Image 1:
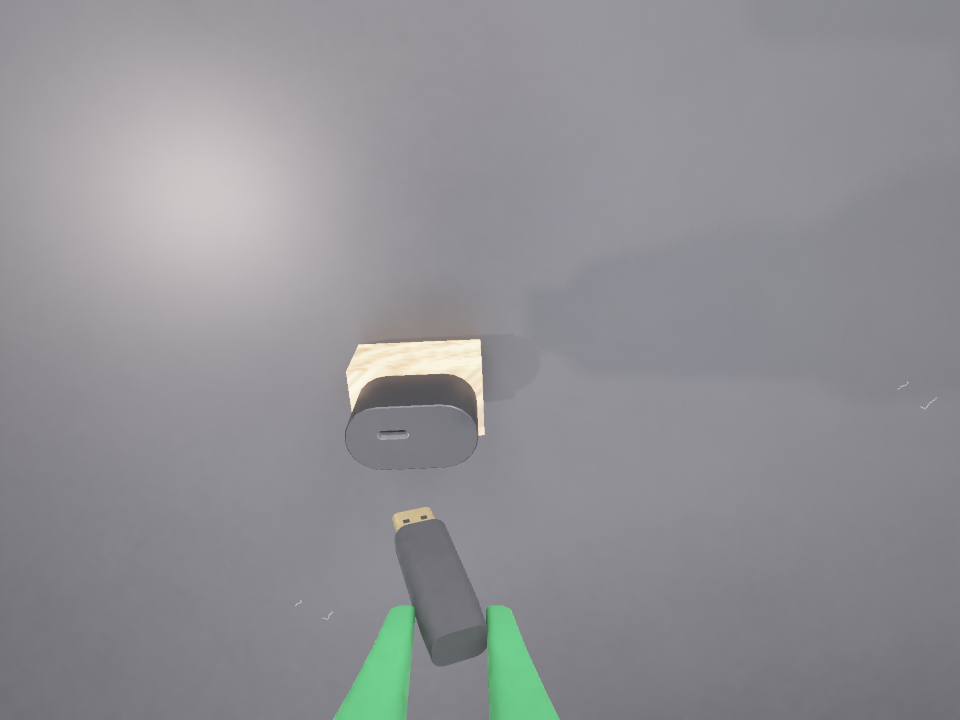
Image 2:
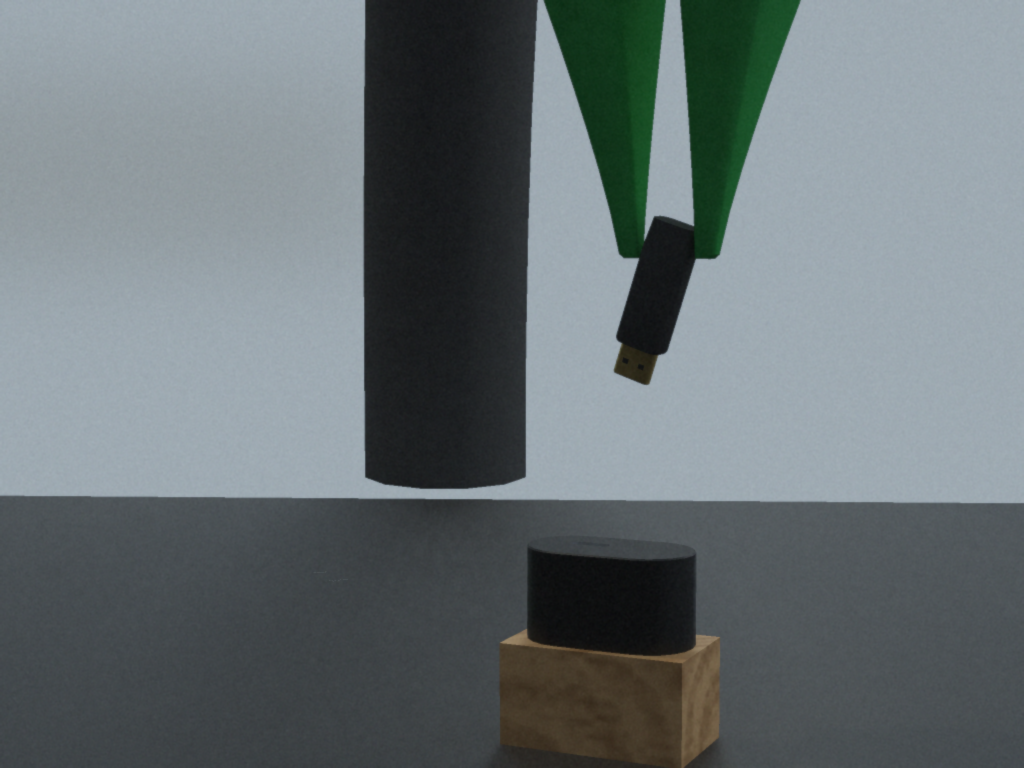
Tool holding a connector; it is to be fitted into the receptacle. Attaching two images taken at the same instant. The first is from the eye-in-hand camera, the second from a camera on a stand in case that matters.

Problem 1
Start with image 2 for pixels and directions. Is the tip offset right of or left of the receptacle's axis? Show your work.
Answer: Tip at (631, 378), receptacle at (591, 544)
Gap along the axis ≈ 34.7 mm
Pushed straight in, it lands at (630, 545)
Its miss has a component of 39.2 px right
Scale that way ≈ 4.84 px/mm
Offset = 39.2 / 4.84 = 8.1 mm
So: right

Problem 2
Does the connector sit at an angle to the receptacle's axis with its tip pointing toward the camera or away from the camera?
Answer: away

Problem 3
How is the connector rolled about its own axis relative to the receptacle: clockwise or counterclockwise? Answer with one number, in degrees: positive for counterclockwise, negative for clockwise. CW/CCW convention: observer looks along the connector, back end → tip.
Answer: -3

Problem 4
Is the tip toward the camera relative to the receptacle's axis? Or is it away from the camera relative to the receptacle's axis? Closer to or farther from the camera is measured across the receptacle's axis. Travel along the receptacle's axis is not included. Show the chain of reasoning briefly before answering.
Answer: Image 2: tip at (631, 378), receptacle at (591, 544)
Image 1: tip at (411, 513), receptacle at (392, 434)
Let g be the gap along the axis, d the offset away from image 2's camera, and s the offset to the right in image 2
s ≈ 8.1 mm
In image 2 it looks 33.8 mm out along the axis: 0.98 g + 0.19 d = 33.8
In image 1 it looks 15.2 mm out along the axis: 0.53 g - 0.67 d - 0.53 s = 15.2
Solving: g = 34.8 mm, d = -1.6 mm
So: toward

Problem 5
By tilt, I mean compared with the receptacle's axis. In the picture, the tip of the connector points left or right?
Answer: left

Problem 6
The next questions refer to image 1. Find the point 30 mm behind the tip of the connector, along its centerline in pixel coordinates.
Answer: (454, 629)

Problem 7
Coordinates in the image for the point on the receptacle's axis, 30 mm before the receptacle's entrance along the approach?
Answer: (376, 506)

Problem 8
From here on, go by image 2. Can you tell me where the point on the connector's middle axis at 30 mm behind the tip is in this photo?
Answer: (673, 238)

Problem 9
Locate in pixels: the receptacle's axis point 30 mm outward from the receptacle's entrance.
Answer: (591, 400)

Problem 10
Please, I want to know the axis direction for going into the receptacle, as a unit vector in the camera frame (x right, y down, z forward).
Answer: [0.00, 1.00, 0.10]

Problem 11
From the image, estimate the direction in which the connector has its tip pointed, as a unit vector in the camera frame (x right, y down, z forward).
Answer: [-0.26, 0.93, 0.26]

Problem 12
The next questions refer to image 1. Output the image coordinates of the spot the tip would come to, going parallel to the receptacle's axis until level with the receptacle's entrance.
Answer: (422, 429)
